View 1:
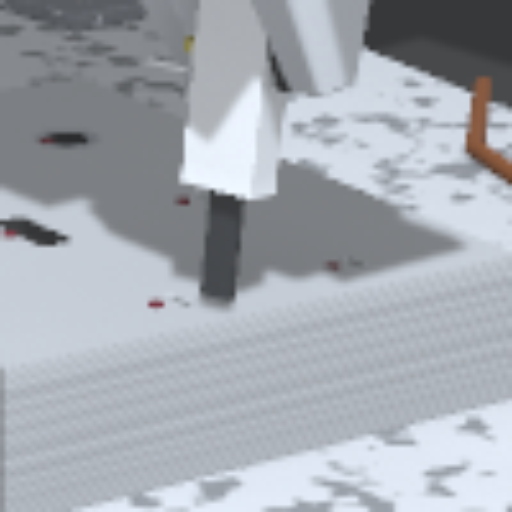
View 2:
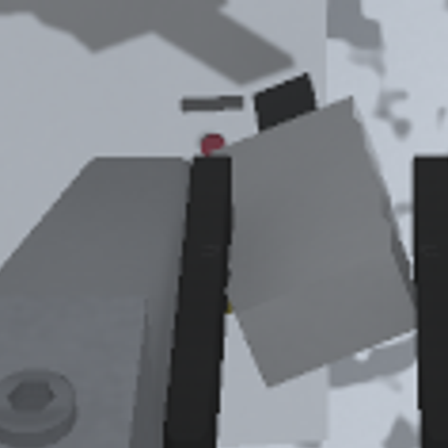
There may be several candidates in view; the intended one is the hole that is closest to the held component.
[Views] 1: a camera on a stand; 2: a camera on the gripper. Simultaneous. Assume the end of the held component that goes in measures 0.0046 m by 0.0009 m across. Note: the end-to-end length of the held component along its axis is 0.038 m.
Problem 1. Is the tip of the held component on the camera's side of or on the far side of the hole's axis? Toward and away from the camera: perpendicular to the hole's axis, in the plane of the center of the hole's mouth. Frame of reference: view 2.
Camera's side

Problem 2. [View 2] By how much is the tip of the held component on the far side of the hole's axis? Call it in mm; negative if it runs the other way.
-1.4

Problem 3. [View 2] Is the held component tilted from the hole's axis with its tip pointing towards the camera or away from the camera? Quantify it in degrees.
Away, 6 degrees

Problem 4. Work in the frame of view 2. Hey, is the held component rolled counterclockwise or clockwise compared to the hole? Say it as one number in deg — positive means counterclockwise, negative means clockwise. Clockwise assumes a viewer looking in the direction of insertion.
20

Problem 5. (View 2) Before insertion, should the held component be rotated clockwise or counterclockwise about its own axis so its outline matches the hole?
Clockwise

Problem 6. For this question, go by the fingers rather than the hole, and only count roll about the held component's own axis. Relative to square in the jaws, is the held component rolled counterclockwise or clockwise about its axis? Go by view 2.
Counterclockwise
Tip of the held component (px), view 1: (217,296)
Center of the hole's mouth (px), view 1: (179,300)
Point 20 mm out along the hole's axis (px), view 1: (180,145)
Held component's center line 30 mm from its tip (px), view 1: (241,56)
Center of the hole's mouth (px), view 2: (212,104)
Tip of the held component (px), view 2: (282,88)
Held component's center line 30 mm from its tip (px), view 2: (316,258)
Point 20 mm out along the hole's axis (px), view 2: (226,241)
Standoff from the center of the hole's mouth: 1.7 mm
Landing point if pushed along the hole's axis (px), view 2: (280,78)
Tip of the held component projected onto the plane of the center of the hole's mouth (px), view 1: (217,309)
